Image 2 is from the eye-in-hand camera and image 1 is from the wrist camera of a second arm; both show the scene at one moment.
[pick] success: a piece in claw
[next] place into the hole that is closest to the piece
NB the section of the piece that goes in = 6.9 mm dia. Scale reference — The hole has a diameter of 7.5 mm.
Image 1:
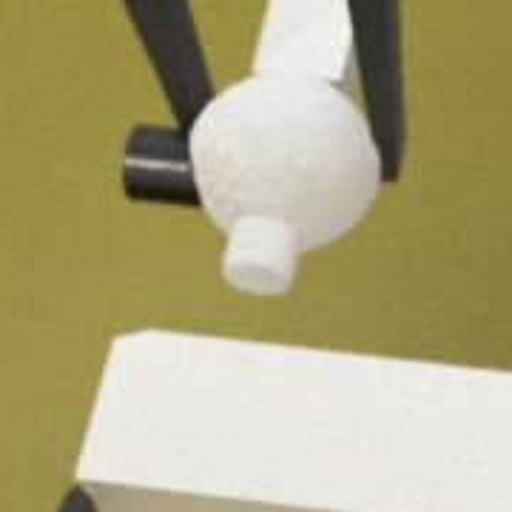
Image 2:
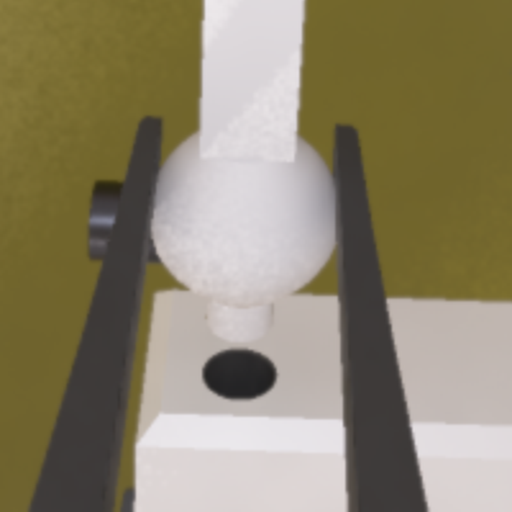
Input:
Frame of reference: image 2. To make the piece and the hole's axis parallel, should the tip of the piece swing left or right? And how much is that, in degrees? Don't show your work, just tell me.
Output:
0°

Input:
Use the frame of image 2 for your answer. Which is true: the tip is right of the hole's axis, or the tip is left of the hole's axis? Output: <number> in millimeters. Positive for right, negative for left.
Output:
-0.2

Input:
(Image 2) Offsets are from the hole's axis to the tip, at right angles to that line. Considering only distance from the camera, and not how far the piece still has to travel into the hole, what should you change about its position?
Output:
Move it farther from the camera

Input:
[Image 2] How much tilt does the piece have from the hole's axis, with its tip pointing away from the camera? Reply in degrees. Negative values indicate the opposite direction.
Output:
0
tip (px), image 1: [256, 278]
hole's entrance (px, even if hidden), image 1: [243, 370]
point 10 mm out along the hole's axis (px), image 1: [264, 279]
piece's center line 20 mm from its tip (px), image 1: [297, 111]
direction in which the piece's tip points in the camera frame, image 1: [-0.14, 0.85, -0.51]
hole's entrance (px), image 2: [239, 373]
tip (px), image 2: [239, 321]
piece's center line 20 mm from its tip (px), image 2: [247, 155]
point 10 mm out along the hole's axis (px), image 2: [243, 296]
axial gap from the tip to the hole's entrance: 8.8 mm
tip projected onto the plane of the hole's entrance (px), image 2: [236, 389]
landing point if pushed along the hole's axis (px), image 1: [236, 358]
